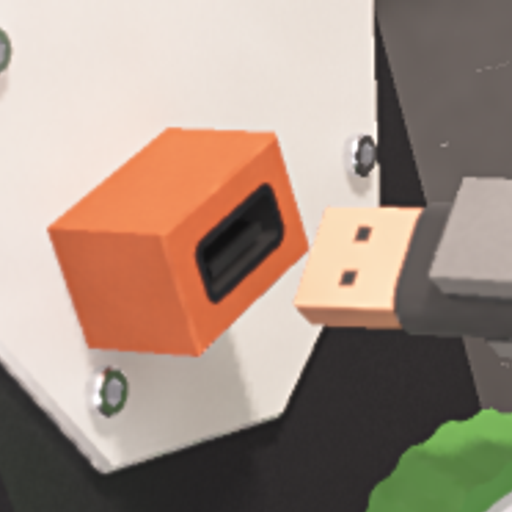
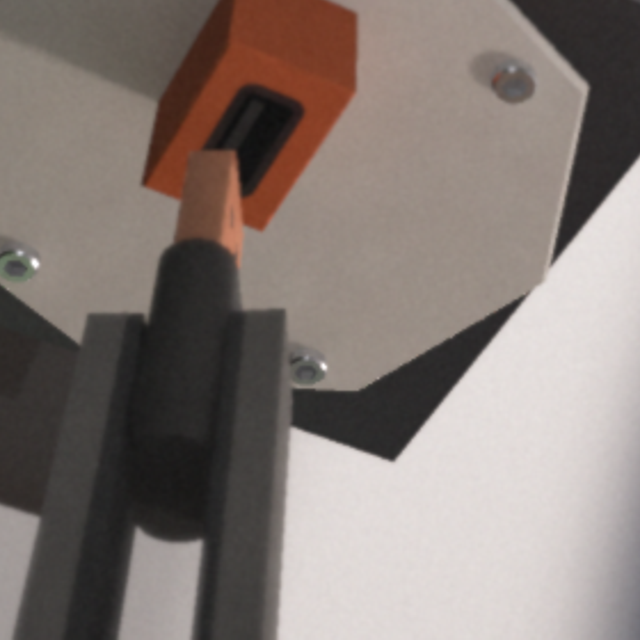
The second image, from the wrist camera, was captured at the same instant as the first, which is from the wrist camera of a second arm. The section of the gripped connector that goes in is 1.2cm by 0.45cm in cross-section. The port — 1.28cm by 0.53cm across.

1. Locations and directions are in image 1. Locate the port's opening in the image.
(240, 242)
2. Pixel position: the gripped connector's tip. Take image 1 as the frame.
(318, 265)
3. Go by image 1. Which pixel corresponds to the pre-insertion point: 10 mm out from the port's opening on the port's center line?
(321, 247)
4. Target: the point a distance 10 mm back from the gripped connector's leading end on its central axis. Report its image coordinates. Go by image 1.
(402, 268)
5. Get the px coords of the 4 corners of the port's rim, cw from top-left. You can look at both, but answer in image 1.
(200, 251), (266, 191), (279, 234), (214, 295)
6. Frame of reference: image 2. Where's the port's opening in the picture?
(246, 142)
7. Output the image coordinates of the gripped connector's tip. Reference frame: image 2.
(216, 193)
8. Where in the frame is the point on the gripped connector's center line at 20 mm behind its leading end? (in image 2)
(191, 363)
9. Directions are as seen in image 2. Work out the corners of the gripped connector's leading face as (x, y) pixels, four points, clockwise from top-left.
(189, 149), (235, 148), (243, 236), (199, 237)
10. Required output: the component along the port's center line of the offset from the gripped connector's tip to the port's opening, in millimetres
8.8
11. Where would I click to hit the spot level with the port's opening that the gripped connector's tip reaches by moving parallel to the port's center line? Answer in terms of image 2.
(225, 134)
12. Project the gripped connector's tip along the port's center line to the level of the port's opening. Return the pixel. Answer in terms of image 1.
(247, 261)
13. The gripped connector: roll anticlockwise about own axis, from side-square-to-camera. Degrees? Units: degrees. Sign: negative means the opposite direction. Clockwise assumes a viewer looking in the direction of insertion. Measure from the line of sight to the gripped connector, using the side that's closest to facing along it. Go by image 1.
-29
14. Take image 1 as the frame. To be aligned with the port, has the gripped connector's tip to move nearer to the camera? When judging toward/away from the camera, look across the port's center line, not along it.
yes
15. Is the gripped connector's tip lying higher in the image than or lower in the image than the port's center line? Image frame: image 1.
lower
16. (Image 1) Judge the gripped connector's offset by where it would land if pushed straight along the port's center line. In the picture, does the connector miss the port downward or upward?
It misses downward in the picture.
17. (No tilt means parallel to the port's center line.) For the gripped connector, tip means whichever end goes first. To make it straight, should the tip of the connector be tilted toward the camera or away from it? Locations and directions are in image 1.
The tip should be tilted 2° away from the camera.
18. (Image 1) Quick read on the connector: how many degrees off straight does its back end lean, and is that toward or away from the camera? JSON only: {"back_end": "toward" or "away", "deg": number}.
{"back_end": "away", "deg": 2}
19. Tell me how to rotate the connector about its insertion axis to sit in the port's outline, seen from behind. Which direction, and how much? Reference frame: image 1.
Clockwise, 29 degrees
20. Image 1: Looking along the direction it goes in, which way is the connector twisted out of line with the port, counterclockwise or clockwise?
It's twisted 29° counterclockwise out of line.
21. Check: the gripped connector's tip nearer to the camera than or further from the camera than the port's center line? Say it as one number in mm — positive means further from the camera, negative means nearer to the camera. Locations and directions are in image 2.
-0.7
